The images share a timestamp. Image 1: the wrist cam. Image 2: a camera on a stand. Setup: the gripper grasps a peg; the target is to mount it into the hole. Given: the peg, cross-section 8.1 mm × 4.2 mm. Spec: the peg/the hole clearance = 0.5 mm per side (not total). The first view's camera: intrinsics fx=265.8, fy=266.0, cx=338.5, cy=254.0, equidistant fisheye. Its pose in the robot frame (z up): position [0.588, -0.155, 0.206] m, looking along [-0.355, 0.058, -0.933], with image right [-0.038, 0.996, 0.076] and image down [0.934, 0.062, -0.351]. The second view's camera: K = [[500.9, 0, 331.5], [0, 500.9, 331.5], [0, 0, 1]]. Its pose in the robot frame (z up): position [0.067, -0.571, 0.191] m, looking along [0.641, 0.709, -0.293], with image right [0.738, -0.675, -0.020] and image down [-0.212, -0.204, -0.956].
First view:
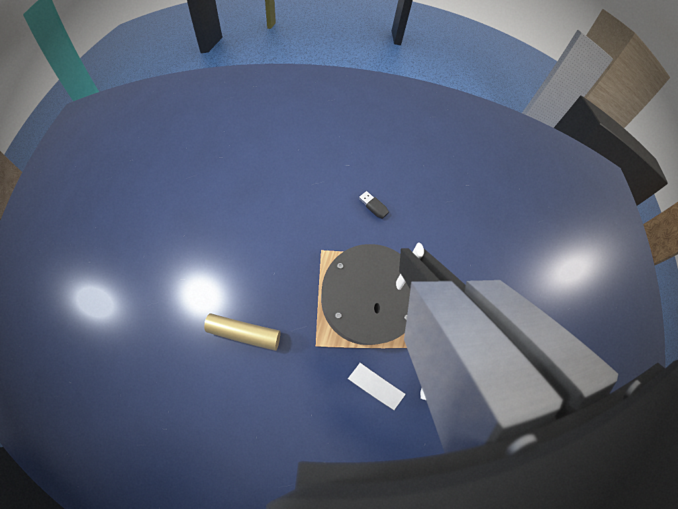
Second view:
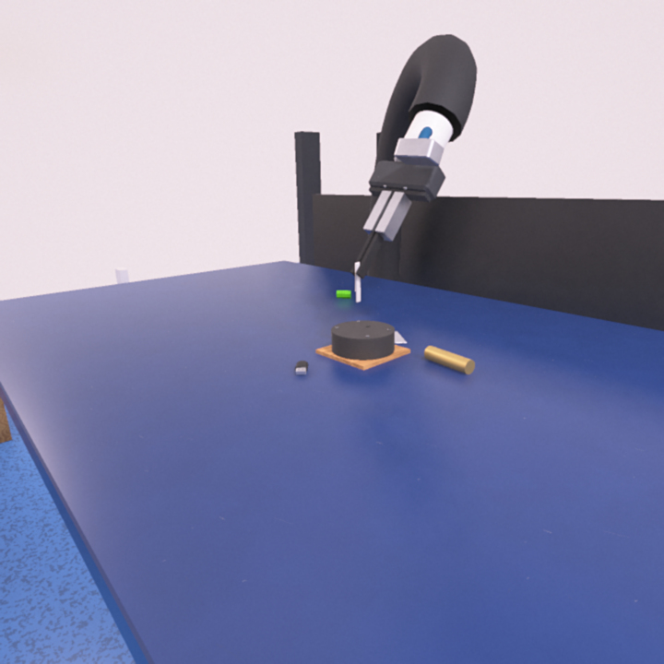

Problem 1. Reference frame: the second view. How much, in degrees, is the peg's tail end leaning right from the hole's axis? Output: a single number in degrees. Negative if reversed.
-1.0
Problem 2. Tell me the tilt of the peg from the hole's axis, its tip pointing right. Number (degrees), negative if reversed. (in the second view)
1.0
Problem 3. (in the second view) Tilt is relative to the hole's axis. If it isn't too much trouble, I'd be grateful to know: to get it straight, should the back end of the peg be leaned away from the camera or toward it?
Away
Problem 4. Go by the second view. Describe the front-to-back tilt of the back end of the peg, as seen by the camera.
Leaning toward the camera
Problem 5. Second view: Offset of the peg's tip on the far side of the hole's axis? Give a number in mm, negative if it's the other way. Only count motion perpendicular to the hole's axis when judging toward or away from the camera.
-3
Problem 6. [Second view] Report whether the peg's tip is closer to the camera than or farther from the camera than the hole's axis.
Closer
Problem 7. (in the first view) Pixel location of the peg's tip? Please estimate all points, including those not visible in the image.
[398, 284]
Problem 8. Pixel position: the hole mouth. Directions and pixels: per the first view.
[377, 308]
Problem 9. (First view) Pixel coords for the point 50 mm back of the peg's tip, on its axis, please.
[418, 252]
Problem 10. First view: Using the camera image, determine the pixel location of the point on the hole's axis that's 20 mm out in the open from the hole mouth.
[382, 304]
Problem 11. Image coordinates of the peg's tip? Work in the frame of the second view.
[358, 301]
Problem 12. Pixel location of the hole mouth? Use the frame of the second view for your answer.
[368, 326]
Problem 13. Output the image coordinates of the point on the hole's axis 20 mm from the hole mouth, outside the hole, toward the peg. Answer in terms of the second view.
[368, 312]
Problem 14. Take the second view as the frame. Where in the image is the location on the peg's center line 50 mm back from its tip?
[357, 265]
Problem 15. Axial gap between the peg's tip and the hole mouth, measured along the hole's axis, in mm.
37 mm
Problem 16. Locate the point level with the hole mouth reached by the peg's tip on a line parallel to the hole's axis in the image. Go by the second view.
[358, 327]
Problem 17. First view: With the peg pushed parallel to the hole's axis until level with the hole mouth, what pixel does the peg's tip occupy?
[386, 295]
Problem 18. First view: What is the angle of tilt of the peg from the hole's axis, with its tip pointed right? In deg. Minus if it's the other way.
3.9
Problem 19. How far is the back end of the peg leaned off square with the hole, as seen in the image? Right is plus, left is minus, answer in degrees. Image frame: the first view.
-3.9°
